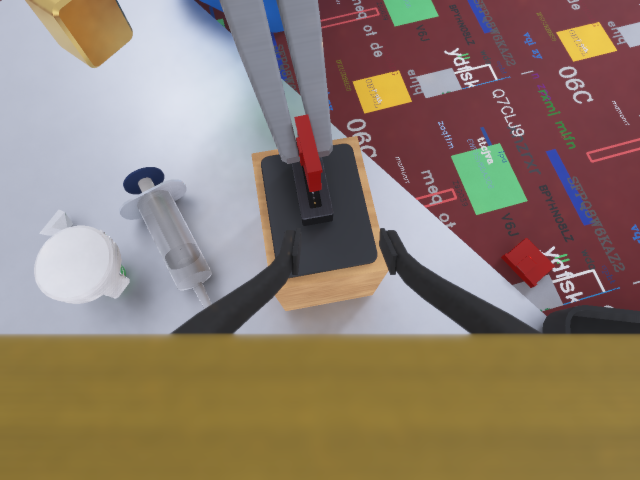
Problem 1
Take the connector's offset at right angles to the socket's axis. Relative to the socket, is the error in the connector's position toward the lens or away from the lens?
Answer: Away from the lens
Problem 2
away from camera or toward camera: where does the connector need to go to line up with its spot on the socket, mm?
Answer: toward camera, 2.3 mm
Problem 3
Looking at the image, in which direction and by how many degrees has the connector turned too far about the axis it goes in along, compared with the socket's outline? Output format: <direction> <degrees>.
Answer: counterclockwise 2.4
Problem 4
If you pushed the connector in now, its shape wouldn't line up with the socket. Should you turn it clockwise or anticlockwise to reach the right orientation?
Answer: Turn it clockwise.
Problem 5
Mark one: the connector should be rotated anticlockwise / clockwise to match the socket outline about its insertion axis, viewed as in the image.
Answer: clockwise
